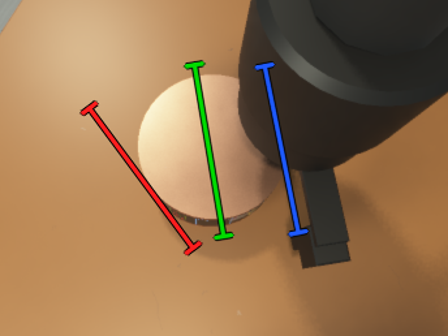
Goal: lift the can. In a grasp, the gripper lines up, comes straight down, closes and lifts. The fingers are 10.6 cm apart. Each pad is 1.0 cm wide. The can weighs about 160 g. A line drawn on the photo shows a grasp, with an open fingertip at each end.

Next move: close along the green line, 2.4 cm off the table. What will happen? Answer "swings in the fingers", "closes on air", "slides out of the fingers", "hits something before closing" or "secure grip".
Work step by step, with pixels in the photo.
Open fingertips: (194, 64) and (223, 236)
Way in: clear.
The fingers overlap it by 1.1 cm from their tips.
Width at the pads: 8.4 cm
Once gripped, the pads press on it head-on.
Weight: about 160 g
Center of mass: (211, 153), 0.2 cm horizontally from the middle of where it's gripped
The pads can hold that.
Answer: secure grip
